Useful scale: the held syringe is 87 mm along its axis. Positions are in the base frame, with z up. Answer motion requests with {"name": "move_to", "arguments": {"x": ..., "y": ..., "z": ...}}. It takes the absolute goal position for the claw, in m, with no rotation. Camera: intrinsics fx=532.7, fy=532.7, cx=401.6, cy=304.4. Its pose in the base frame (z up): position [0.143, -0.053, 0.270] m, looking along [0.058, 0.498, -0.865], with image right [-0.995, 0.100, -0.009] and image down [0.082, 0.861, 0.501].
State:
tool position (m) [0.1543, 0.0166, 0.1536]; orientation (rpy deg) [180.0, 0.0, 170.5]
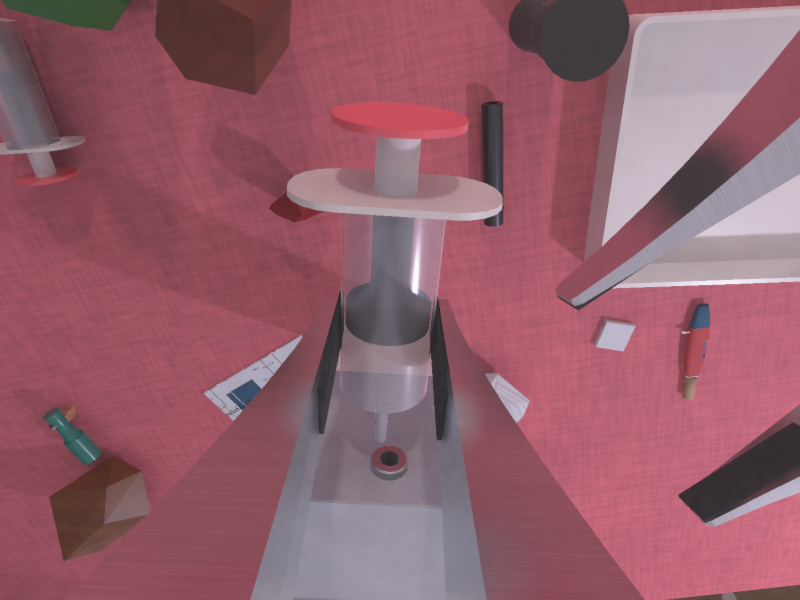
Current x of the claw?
0.1543 m

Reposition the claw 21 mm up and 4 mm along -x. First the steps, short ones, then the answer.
Now at [0.1543, 0.0166, 0.1536]
Move by [-0.0040, 0.0000, 0.0210]
x: 0.1543 - 0.0040 = 0.1503
y: 0.0166 + 0.0000 = 0.0166
z: 0.1536 + 0.0210 = 0.1746
Answer: {"name": "move_to", "arguments": {"x": 0.1503, "y": 0.0166, "z": 0.1746}}

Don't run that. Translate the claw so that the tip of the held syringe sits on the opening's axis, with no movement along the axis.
{"name": "move_to", "arguments": {"x": 0.1513, "y": 0.0171, "z": 0.1531}}
